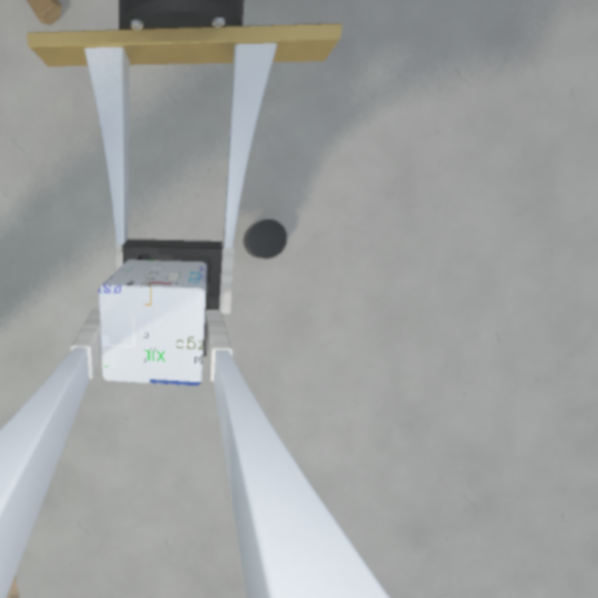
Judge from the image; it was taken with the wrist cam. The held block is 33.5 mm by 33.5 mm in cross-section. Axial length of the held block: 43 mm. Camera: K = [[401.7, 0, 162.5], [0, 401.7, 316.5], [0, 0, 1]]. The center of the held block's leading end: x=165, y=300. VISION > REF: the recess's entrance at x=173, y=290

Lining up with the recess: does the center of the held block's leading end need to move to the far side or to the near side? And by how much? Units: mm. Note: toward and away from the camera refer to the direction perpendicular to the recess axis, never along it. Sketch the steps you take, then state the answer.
Leading end at x=165, y=300, recess at x=173, y=290
Gap along the axis ≈ 26.3 mm
Pushed straight in, it lands at x=171, y=281
Its miss has a component of 7.6 px to the near side
Scale that way ≈ 1.96 px/mm
Offset = 7.6 / 1.96 = 3.9 mm
Answer: Far side, 3.9 mm

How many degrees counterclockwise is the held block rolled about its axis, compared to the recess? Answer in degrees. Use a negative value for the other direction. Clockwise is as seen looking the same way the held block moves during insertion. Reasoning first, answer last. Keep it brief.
Across its leading end, its midline runs from x=127, y=298 to x=204, y=301
Matched to the recess, that would run from x=127, y=298 to x=204, y=301
So it's rolled about 0°
Answer: 0

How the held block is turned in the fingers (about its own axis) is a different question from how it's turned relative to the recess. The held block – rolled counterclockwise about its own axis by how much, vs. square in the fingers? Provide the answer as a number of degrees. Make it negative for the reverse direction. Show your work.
Across its leading end, its midline runs from x=127, y=298 to x=204, y=301
Square in the fingers, that would run from x=127, y=298 to x=204, y=301
So it's rolled about 0°
Answer: 0

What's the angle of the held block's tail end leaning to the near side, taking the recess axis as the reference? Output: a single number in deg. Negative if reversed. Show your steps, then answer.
Leading end at x=165, y=300
30 mm back along its center line: x=156, y=323
If it were straight, that would be at x=156, y=328
The difference has a component of 4.6 px to the near side
At about 2.58 px/mm, that's 4.6 / 2.58 = 1.8 mm
Its tail end leans asin(1.8 / 30) = 3° that way, so its leading end points to the far side
Answer: 3

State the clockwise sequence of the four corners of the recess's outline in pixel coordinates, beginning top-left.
x=137, y=253, x=211, y=256, x=208, y=325, x=138, y=322

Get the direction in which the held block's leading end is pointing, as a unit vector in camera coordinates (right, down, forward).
[0.11, -0.32, 0.94]
